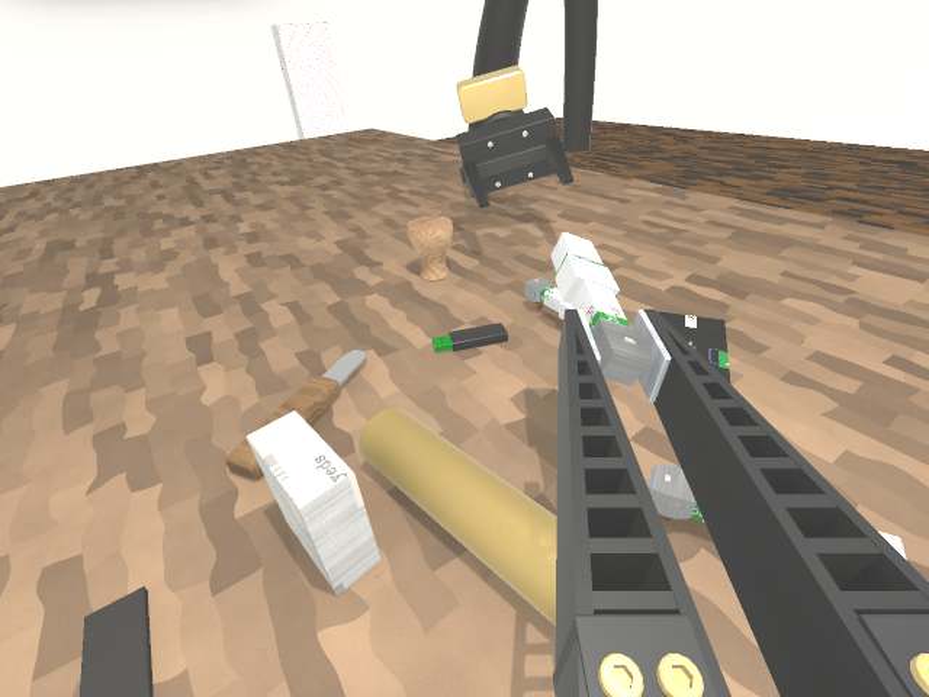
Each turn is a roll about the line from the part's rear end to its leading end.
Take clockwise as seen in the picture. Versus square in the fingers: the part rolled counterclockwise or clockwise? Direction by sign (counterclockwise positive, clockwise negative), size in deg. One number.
-19.7
